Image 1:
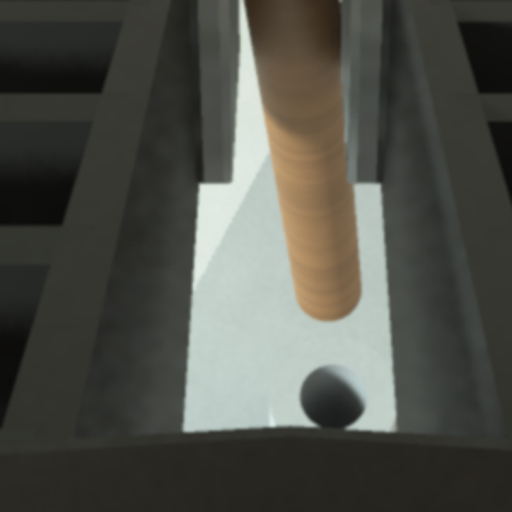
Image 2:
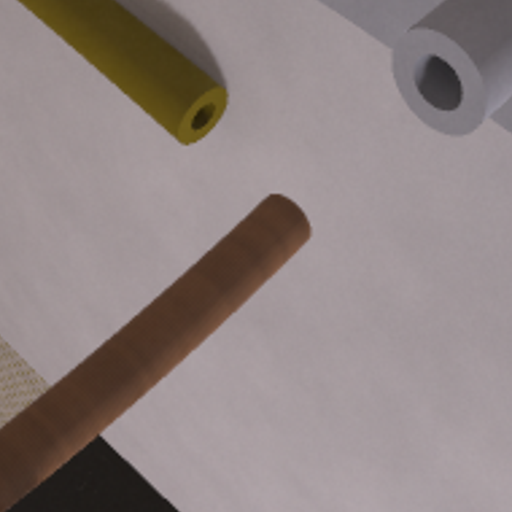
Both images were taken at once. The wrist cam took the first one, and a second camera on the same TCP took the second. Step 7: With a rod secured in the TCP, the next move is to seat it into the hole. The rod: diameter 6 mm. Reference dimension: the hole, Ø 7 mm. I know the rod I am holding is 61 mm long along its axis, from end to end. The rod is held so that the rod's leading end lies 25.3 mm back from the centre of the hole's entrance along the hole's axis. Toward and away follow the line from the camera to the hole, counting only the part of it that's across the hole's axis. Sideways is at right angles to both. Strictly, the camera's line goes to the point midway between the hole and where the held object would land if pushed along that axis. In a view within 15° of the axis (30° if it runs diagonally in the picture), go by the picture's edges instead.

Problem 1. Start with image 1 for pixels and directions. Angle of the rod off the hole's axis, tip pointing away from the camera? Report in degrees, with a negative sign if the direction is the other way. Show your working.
If it were straight, the rod would be seen about 26° from end-on
It's seen about 22° from end-on
Its rear end leans 26 - 22 = 4° toward the camera, so its tip points away from the camera
Answer: 4
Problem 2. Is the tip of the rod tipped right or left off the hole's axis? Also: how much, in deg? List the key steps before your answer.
Tip at [328, 289]
30 mm back along its center line: [308, 131]
If it were straight, that would be at [337, 108]
The difference has a component of 27.1 px left
At about 13.73 px/mm, that's 27.1 / 13.73 = 2.0 mm
Its rear end leans asin(2.0 / 30) = 4° that way, so its tip points right
Answer: 4° right
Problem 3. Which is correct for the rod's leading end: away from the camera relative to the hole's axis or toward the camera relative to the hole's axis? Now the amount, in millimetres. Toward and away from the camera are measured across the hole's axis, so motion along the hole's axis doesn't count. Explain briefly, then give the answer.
Image 1: tip at [328, 289], hole at [333, 396]
Image 2: tip at [288, 218], hole at [437, 83]
Let g be the gap along the axis, d the offset away from image 1's camera, and s the offset to the right in image 1
s ≈ -1.0 mm
In image 1 it looks 9.2 mm out along the axis: 0.37 g + 0.93 d + 0.01 s = 9.2
In image 2 it looks 19.5 mm out along the axis: 0.75 g + 0.47 d - 0.46 s = 19.5
Solving: g = 25.6 mm, d = -0.3 mm
Answer: 0.3 mm toward
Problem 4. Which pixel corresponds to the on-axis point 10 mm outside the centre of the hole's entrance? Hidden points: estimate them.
[335, 357]
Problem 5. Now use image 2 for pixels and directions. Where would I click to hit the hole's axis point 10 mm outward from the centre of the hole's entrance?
[383, 129]
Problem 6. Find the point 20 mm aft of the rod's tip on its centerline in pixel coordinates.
[144, 351]
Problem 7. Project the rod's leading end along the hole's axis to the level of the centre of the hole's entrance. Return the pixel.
[440, 91]
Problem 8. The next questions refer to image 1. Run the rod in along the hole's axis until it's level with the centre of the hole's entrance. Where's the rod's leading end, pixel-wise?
[323, 398]
